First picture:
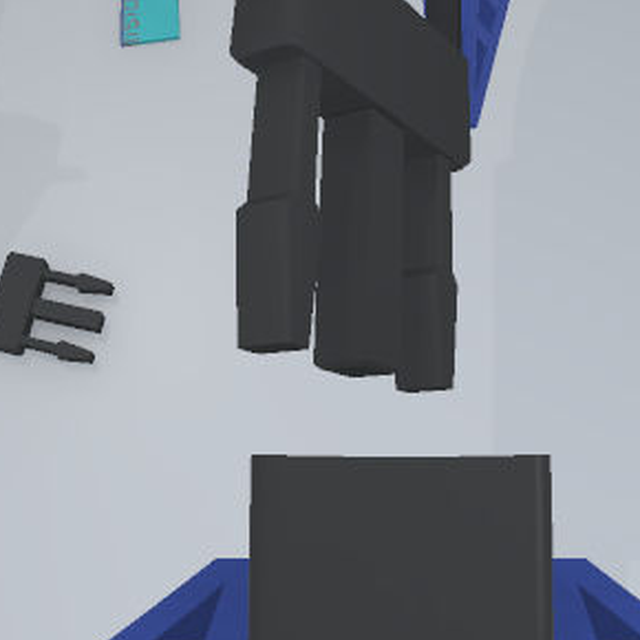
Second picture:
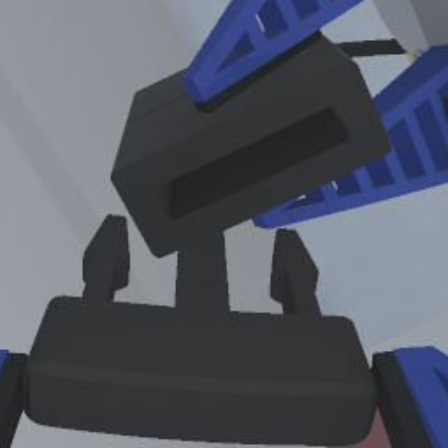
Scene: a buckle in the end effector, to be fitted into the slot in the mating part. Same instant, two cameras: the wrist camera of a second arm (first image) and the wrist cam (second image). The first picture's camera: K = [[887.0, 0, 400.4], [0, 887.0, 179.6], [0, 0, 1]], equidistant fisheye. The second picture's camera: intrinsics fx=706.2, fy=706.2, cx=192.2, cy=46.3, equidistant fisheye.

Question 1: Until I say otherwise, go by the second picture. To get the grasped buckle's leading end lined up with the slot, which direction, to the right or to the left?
Right
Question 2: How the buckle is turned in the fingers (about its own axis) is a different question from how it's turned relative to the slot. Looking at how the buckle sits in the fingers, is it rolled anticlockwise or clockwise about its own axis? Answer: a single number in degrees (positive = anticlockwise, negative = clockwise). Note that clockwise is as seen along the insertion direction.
-5.4
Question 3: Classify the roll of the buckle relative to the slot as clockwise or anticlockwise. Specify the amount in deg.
Clockwise, 30.8°
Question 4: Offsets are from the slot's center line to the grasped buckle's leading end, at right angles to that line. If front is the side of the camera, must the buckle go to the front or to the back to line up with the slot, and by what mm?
To the front, 8 mm.
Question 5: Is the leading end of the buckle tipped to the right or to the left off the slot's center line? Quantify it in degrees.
Right, 1.0°
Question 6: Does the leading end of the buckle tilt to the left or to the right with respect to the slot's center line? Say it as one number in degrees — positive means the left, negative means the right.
-1.0
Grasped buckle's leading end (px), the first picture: [358, 372]
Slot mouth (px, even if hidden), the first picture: [400, 471]
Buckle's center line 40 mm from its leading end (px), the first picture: [366, 20]
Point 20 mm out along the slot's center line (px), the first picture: [400, 242]
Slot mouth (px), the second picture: [252, 164]
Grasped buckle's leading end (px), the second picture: [200, 240]
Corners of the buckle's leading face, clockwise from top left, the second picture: [105, 214], [297, 229], [292, 263], [104, 248]
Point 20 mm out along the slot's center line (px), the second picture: [265, 212]
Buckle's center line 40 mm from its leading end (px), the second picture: [200, 399]
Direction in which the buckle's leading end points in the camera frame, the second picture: [0.01, -0.18, 0.98]
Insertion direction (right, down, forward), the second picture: [-0.01, -0.18, 0.98]
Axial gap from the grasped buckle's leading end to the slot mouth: 10 mm
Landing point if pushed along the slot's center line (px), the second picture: [199, 214]
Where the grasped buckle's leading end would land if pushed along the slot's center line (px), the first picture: [357, 475]
